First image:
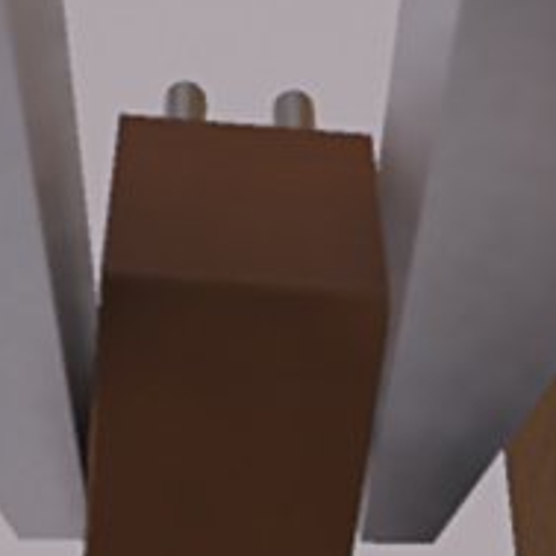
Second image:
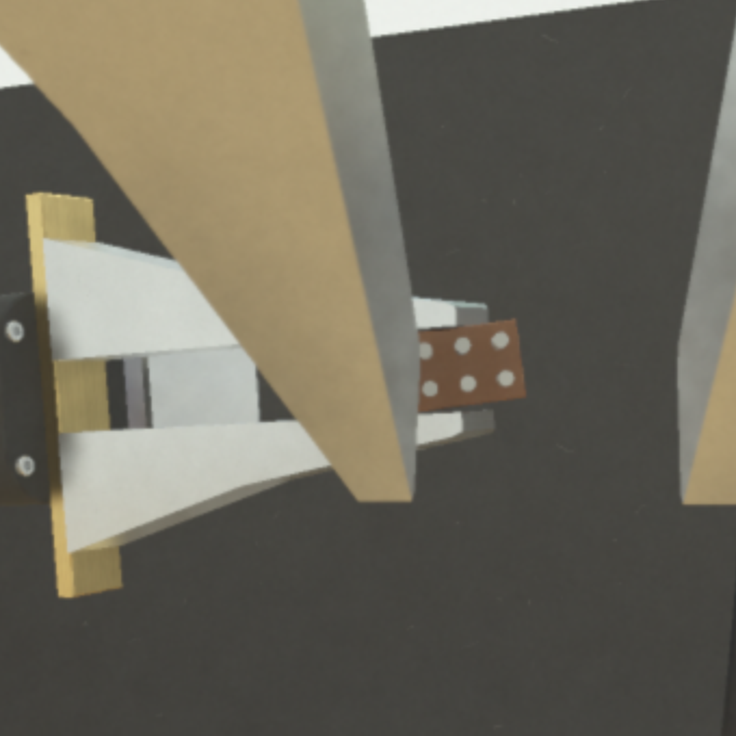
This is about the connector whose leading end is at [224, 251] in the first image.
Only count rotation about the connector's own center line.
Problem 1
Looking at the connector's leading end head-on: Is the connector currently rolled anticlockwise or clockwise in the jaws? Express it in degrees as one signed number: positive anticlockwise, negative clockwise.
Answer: 5
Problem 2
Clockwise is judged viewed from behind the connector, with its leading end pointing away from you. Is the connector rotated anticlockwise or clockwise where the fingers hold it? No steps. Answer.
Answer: clockwise
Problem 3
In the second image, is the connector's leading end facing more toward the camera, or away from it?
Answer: toward
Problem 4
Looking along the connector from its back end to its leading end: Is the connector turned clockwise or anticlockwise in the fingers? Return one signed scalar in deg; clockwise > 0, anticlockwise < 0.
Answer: 5
